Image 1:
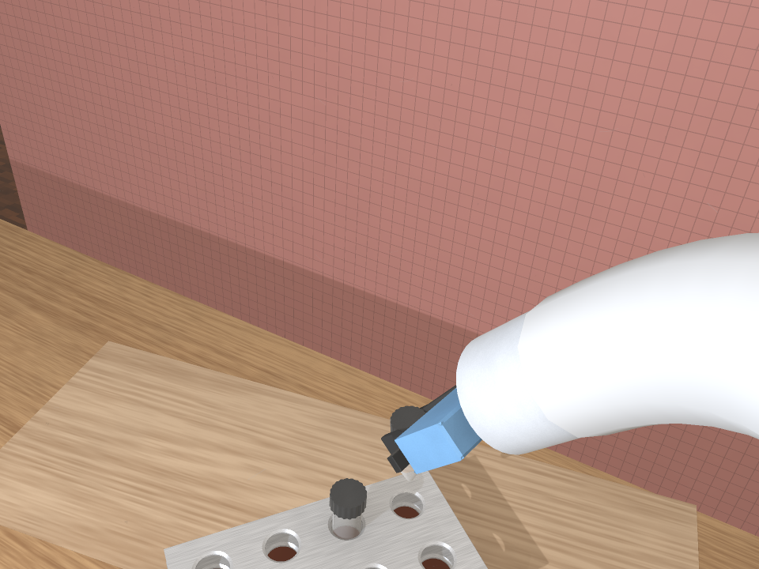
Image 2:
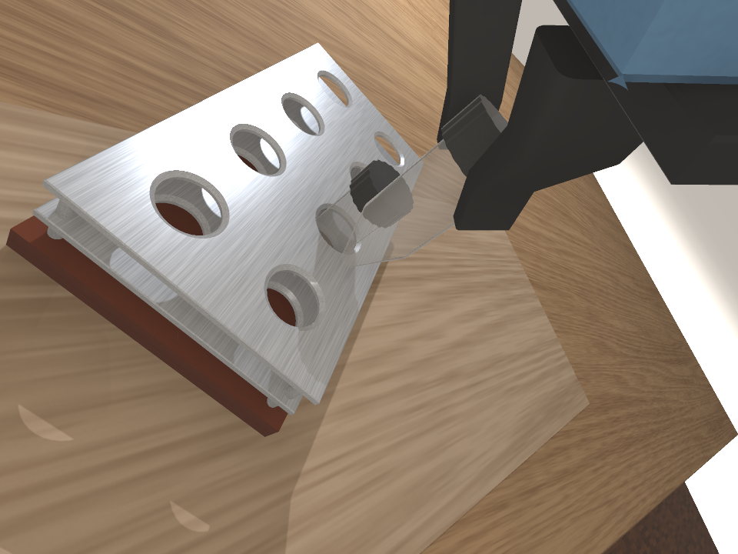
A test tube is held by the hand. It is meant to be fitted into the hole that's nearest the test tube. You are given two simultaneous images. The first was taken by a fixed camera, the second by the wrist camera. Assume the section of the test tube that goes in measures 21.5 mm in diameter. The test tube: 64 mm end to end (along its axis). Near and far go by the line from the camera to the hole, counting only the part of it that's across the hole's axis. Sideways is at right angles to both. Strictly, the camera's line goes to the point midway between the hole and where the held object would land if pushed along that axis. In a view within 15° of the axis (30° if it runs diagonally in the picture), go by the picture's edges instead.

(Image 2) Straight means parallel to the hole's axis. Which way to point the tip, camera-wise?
Away from the camera.
